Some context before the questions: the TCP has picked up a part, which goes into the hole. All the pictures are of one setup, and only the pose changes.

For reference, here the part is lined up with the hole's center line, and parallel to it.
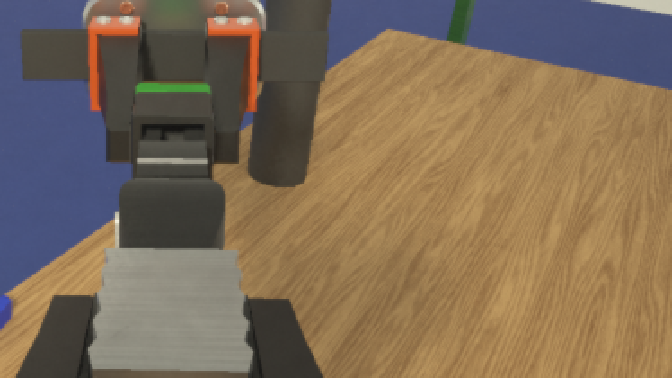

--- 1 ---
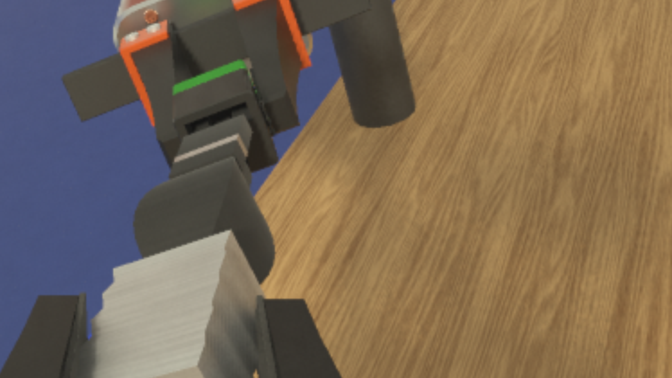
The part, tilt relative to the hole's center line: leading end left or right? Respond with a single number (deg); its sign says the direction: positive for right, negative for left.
11

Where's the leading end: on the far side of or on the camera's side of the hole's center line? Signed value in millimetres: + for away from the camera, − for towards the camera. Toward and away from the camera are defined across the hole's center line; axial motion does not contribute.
0

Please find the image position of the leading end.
(227, 152)

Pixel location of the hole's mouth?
(226, 141)

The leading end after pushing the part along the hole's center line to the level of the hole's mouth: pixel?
(226, 141)

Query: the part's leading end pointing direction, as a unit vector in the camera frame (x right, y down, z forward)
[0.21, -0.45, 0.87]

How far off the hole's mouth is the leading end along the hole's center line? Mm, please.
7 mm

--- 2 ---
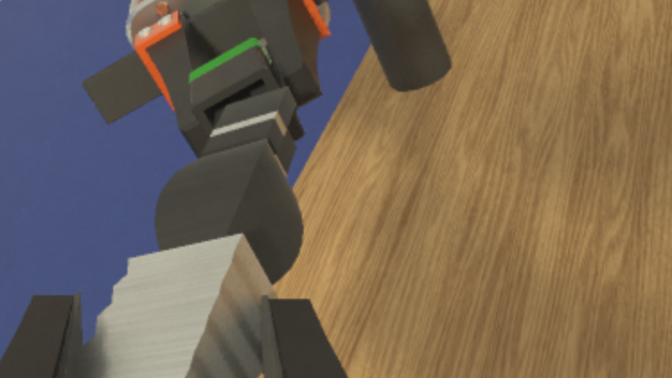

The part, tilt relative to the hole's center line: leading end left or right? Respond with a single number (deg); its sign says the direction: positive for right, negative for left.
21

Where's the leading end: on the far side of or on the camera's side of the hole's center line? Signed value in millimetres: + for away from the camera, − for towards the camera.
-1

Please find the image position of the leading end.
(271, 122)

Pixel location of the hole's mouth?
(248, 121)

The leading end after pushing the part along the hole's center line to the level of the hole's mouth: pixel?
(267, 110)

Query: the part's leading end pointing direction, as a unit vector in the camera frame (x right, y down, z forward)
[0.33, -0.55, 0.77]

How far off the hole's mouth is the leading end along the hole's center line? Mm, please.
8 mm

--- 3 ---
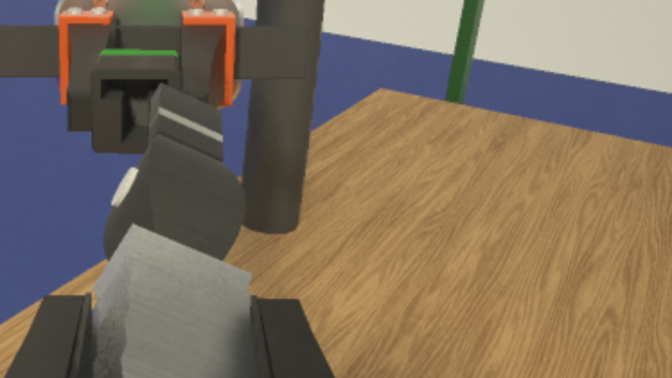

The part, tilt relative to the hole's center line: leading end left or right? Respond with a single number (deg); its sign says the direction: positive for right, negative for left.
1

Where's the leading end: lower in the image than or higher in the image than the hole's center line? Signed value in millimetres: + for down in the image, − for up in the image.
1

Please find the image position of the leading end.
(175, 120)

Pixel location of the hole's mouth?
(134, 112)

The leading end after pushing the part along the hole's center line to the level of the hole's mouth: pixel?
(175, 117)

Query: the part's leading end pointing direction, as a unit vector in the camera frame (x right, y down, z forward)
[0.04, -0.56, 0.83]

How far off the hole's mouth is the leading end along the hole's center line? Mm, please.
Hard to tell when looking along the axis: probably 0 to 7 mm. A look from the side would help.

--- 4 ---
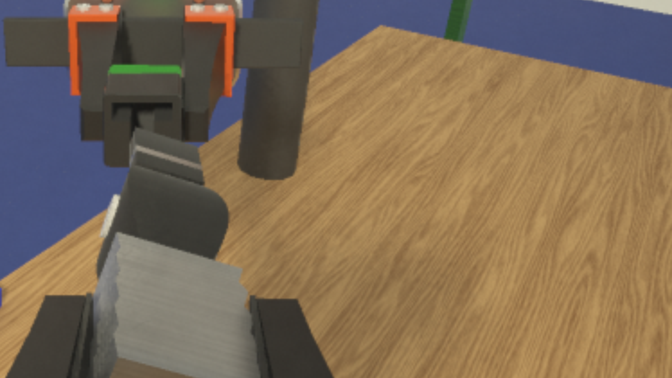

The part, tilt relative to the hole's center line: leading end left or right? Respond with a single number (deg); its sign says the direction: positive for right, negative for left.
-3

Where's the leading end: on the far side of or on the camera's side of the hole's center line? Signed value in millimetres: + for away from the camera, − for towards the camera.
0

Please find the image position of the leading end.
(156, 164)

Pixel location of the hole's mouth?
(142, 131)

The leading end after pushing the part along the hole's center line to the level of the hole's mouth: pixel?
(157, 134)

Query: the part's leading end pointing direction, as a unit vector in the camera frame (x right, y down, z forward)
[-0.02, -0.40, 0.92]

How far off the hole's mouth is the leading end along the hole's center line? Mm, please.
20 mm
